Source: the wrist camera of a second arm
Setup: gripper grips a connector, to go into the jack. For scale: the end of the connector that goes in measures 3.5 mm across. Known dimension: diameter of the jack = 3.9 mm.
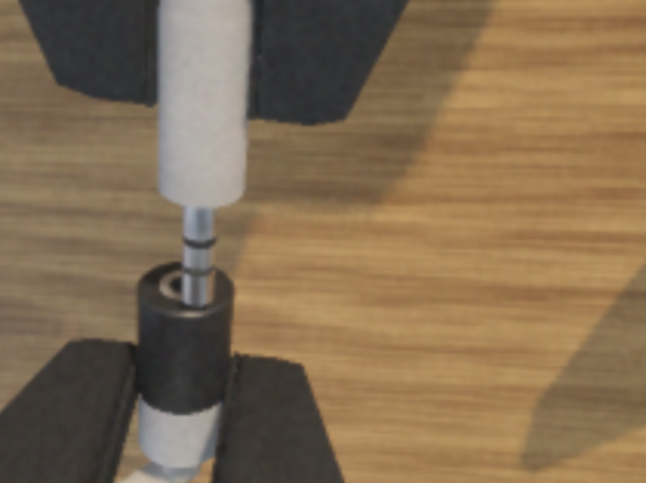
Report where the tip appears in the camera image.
(197, 300)
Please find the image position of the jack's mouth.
(186, 285)
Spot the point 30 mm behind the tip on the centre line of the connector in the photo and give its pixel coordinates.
(207, 29)
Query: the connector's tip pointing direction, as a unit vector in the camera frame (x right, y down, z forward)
[-0.12, 0.84, 0.52]
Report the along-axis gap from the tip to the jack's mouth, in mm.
1.2 mm
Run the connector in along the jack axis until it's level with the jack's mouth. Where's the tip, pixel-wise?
(196, 308)
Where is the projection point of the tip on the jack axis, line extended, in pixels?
(186, 277)
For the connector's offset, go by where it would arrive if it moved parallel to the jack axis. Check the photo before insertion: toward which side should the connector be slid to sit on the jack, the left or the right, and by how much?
The left, 1.3 mm
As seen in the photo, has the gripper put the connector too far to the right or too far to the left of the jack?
It has put it too far to the right.
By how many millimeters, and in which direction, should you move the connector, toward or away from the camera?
4.5 mm away from the camera
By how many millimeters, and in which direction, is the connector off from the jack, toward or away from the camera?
4.5 mm toward the camera
